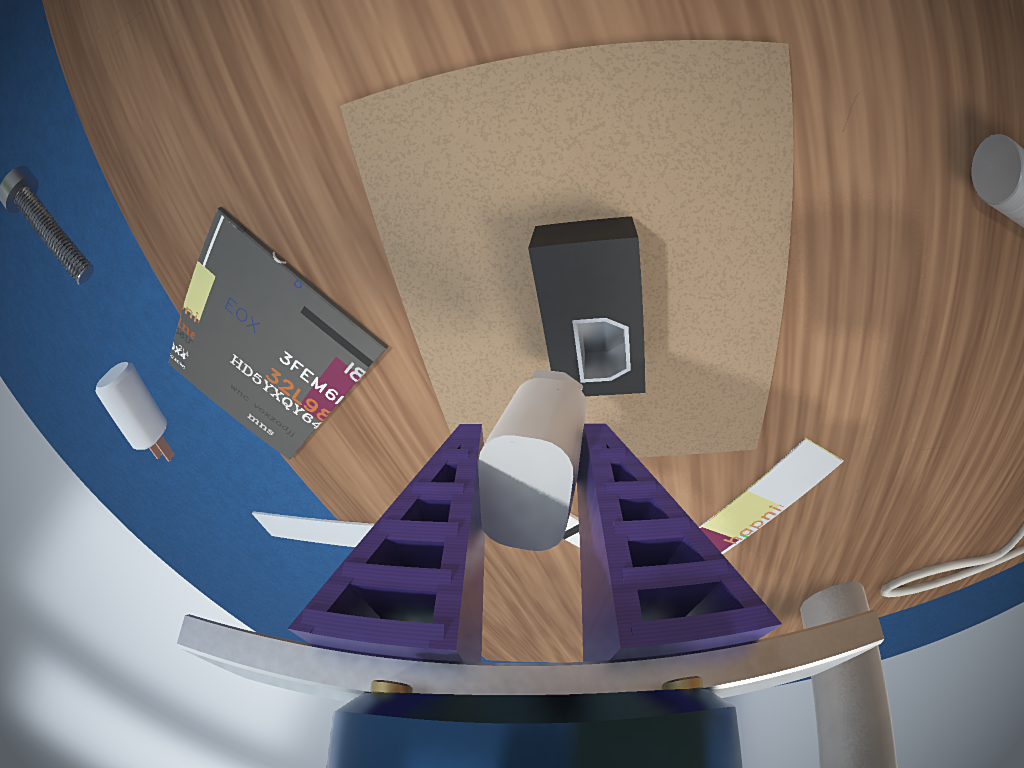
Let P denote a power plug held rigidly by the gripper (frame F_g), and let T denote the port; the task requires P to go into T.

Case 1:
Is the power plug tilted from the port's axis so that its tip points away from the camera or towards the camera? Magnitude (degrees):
Away, 18.1 degrees

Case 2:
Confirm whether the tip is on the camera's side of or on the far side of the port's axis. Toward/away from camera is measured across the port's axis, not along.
Far side

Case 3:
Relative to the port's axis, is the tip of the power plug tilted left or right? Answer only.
Right

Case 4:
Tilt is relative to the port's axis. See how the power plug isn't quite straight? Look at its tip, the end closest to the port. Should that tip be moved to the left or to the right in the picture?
Left

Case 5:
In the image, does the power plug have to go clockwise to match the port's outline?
No.

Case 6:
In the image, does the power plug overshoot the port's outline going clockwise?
Yes.
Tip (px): [556, 405]
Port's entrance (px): [603, 350]
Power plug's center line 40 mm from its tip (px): [524, 494]
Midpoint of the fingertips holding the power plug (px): [532, 450]
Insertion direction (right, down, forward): [0.15, -0.62, 0.77]
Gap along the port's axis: 18 mm
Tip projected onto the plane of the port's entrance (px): [561, 363]
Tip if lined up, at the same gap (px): [604, 392]
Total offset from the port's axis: 12 mm
